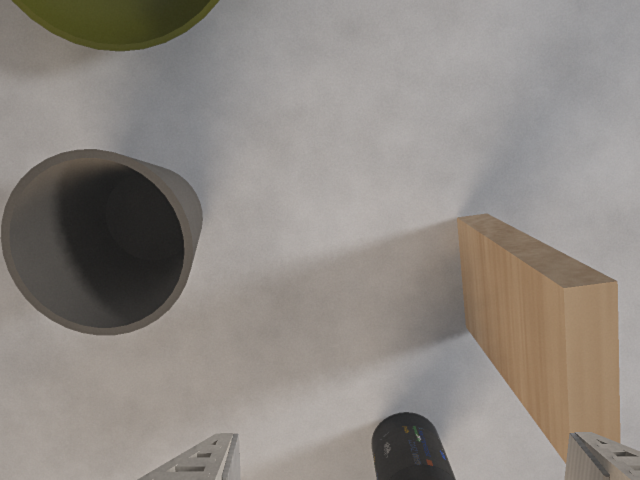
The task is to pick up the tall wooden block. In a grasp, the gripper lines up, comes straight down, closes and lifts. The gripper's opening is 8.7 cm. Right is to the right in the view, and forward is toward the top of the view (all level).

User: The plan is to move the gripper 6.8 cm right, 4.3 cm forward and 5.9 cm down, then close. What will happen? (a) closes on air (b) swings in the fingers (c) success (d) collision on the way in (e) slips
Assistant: c

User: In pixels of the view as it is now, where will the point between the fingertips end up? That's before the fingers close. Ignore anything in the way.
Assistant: (571, 249)

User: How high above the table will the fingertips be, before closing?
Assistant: 10.1 cm
